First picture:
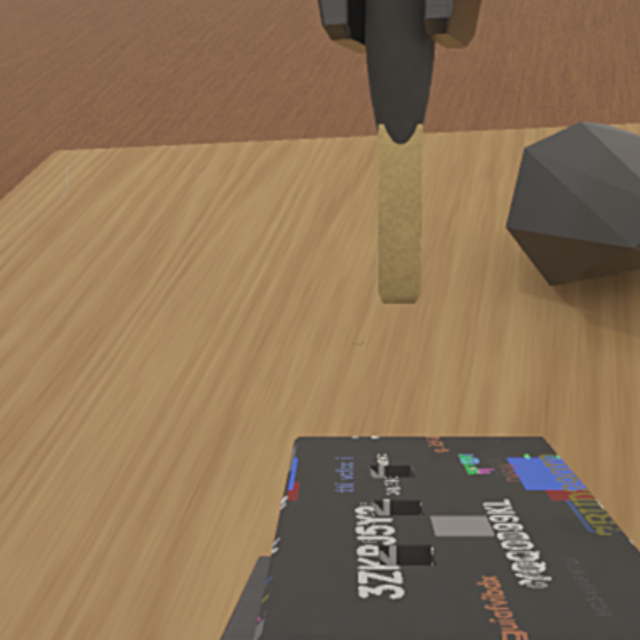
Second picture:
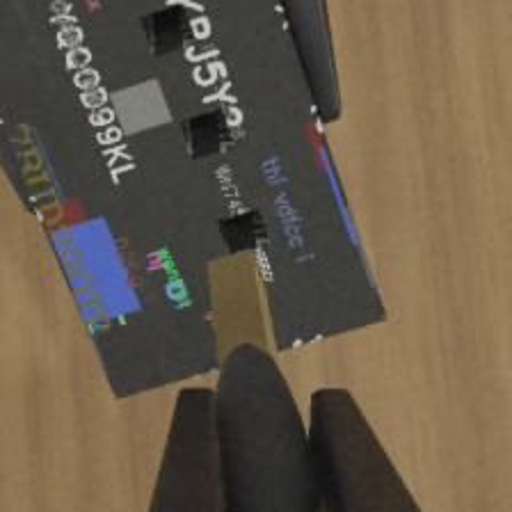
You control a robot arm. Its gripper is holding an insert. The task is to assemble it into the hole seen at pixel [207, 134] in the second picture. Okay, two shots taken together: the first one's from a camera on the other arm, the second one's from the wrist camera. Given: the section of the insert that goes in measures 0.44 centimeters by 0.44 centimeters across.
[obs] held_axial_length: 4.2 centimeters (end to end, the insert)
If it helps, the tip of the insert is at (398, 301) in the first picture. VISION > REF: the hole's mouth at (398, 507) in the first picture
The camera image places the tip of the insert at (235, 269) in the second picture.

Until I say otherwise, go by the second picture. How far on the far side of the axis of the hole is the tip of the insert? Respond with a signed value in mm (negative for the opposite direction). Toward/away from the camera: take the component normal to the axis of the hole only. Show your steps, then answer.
The second picture: tip at (235, 269), hole at (207, 134)
The first picture: tip at (398, 301), hole at (398, 507)
Let g be the gap along the axis, d the offset away from the second picture's camera, and s the offset to the right in the second picture
s ≈ 0.9 mm
In the second picture it looks 13.4 mm out along the axis: 0.41 g + 0.91 d - 0.01 s = 13.4
In the first picture it looks 21.4 mm out along the axis: 0.95 g + 0.31 d + 0.04 s = 21.4
Solving: g = 20.7 mm, d = 5.4 mm
Answer: +5.4
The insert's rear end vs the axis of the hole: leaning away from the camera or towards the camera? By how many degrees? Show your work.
Tip at (235, 269)
30 mm back along its center line: (264, 466)
If it were straight, that would be at (265, 467)
The difference has a component of 0.5 px towards the camera
At about 10.87 px/mm, that's 0.5 / 10.87 = 0.0 mm
Its rear end leans asin(0.0 / 30) = 0° that way
Answer: 0°
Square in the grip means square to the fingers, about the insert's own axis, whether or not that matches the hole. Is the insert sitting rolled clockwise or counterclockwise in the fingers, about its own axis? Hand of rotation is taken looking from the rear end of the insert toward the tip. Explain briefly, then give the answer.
Across its tip, its midline runs from (218, 274) to (251, 264)
Square in the fingers, that would run from (217, 269) to (252, 269)
So it's rolled about 20° counterclockwise
Answer: counterclockwise
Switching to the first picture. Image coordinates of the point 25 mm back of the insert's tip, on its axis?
(400, 60)
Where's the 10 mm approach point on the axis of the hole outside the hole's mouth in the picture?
(398, 412)
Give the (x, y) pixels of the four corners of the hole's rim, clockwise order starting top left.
(373, 499), (419, 499), (423, 514), (375, 514)
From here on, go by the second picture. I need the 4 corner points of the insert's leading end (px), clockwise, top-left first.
(213, 259), (246, 249), (257, 278), (224, 288)
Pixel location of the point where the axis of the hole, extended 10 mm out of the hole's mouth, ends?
(212, 174)
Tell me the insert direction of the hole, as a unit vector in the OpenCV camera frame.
[0.04, -0.33, 0.94]
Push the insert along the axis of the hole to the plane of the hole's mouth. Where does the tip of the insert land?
(221, 176)
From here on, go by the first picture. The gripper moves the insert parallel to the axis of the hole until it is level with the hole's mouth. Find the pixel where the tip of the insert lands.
(396, 491)
